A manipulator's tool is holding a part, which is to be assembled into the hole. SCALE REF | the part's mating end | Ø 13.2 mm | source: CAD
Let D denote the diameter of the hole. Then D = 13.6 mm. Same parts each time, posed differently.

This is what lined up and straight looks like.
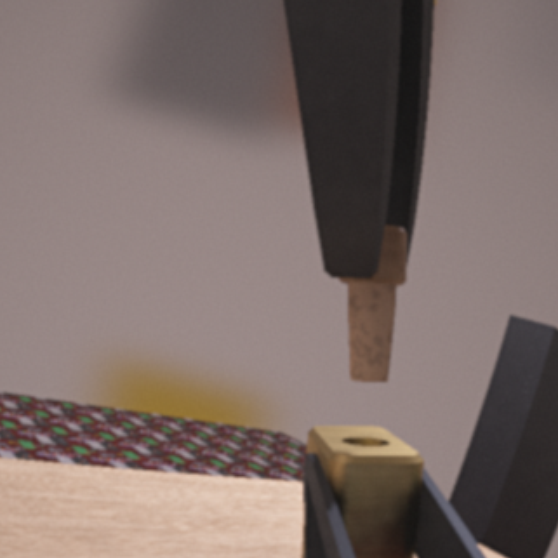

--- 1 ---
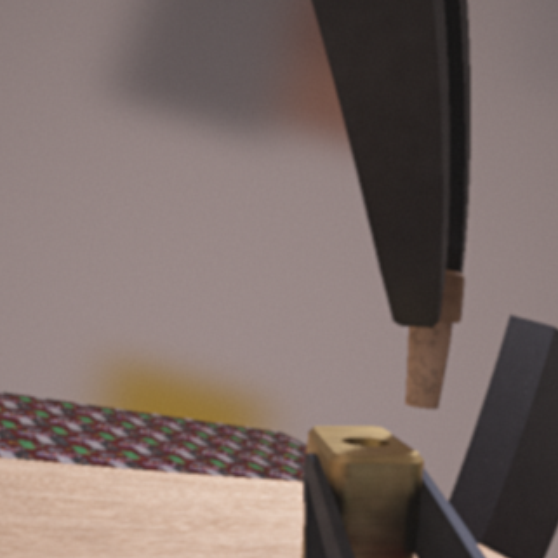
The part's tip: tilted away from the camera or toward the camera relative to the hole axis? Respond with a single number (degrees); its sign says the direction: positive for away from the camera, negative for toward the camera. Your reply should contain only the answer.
0
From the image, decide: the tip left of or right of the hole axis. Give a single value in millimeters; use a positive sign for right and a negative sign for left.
16
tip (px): (421, 406)
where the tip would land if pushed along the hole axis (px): (420, 431)
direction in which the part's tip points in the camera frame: [-0.07, 0.98, 0.17]

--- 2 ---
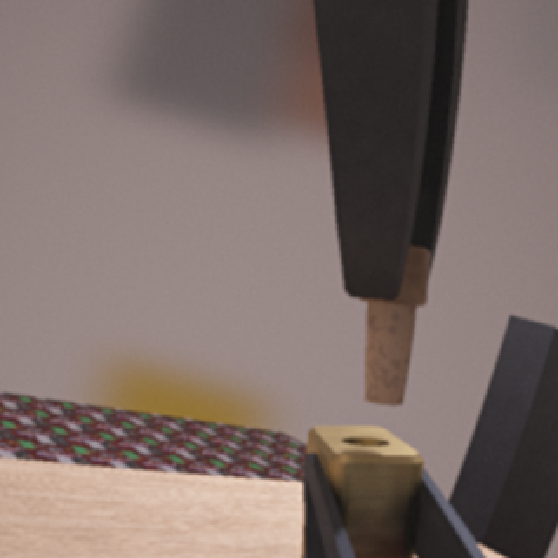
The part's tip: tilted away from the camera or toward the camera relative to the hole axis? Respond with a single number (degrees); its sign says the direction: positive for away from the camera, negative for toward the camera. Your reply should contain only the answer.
2
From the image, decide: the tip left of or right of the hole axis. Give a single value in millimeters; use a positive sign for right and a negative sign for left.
4
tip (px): (383, 401)
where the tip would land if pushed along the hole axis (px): (381, 444)
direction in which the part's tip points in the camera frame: [-0.05, 0.98, 0.19]

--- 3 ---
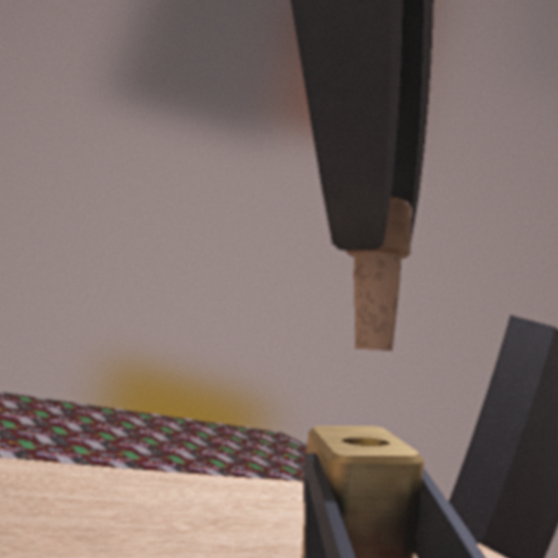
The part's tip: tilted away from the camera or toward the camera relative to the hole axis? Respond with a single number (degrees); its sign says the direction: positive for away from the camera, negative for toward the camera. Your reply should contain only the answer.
-3
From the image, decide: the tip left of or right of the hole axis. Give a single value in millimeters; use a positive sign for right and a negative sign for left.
1
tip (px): (373, 350)
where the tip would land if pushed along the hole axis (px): (369, 439)
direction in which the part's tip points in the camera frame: [-0.04, 0.99, 0.09]

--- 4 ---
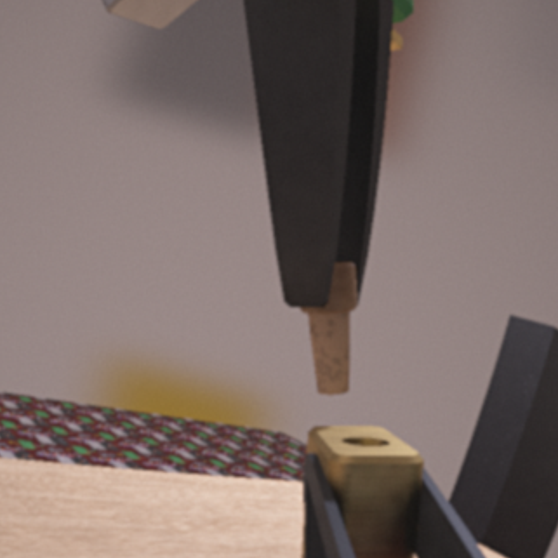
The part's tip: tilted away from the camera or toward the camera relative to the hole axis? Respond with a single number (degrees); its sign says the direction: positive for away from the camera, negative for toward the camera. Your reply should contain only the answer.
7
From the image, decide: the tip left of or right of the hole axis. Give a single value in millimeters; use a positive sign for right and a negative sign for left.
-10
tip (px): (333, 391)
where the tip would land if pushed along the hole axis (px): (332, 420)
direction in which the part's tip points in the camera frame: [0.09, 0.97, 0.24]

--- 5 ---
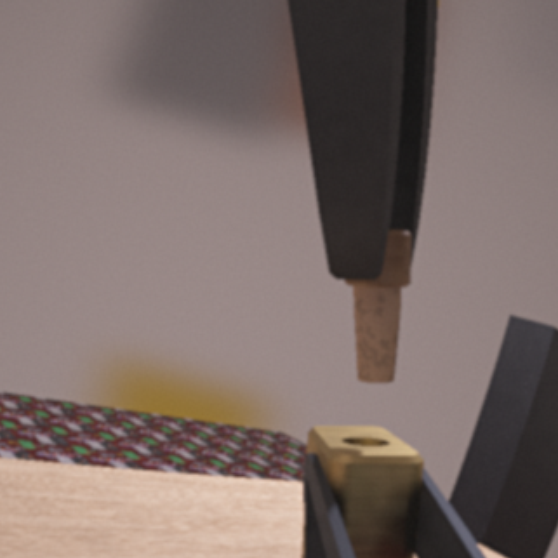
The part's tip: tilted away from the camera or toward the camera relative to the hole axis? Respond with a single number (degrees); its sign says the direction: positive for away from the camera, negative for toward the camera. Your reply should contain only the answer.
6
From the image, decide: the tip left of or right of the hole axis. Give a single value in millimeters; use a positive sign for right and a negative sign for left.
2
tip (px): (375, 379)
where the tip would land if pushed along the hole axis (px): (372, 438)
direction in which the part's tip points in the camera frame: [0.03, 0.97, 0.24]
